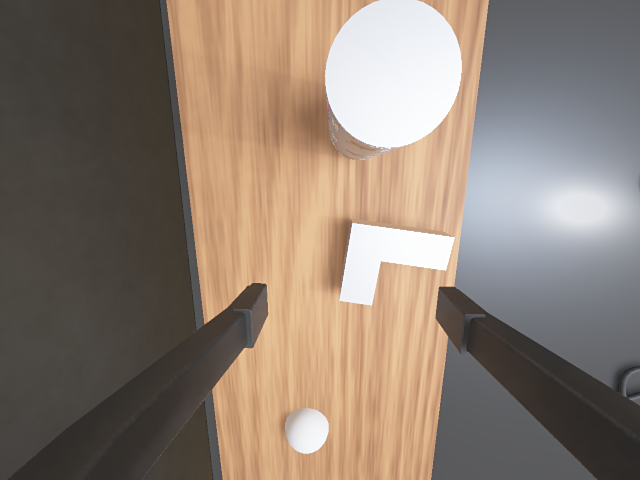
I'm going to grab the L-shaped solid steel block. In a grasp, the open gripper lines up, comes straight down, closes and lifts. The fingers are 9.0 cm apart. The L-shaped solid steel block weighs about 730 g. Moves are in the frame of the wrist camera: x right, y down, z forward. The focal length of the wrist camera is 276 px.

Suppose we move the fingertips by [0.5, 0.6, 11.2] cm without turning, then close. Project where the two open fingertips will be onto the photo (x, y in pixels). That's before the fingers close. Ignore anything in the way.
[295, 279] and [391, 281]

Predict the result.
It swings in the fingers, since they grip too far from its center of mass.

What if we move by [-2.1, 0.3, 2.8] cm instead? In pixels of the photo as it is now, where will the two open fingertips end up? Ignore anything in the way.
[243, 295] and [384, 297]

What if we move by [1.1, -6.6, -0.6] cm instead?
[287, 175] and [463, 175]

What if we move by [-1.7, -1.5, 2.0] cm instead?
[246, 268] and [394, 270]

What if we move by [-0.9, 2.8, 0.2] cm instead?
[251, 350] and [417, 355]

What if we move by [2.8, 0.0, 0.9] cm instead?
[318, 296] and [478, 299]

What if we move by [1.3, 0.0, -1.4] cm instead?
[288, 305] and [475, 309]

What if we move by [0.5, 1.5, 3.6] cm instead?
[285, 309] and [420, 312]

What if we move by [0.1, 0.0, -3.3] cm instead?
[256, 316] and [473, 321]
